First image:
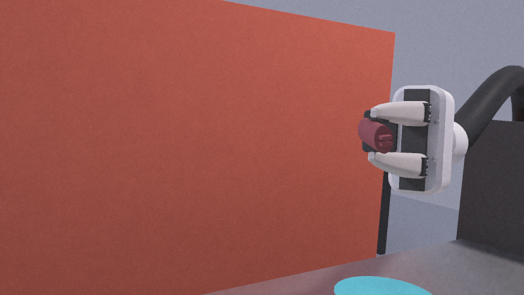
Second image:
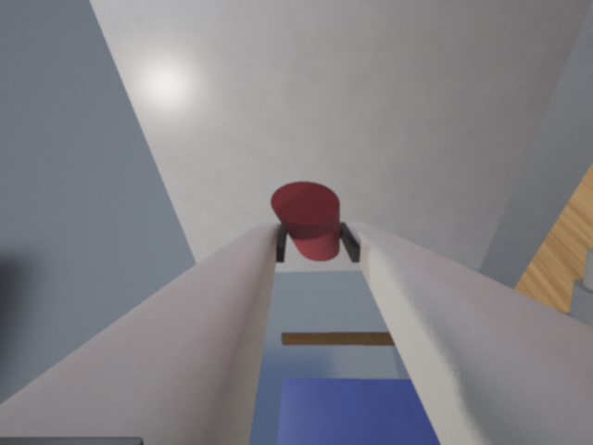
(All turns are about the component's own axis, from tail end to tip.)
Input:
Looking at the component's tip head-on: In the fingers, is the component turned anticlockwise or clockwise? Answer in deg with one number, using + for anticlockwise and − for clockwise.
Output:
9.6
